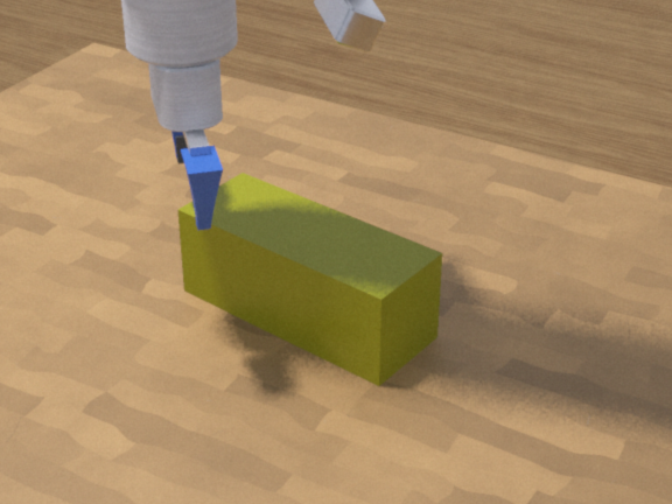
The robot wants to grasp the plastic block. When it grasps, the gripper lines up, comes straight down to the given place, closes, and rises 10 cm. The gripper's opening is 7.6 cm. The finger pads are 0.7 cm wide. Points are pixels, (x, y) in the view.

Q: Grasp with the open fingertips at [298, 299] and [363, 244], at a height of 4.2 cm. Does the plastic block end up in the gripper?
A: Yes.
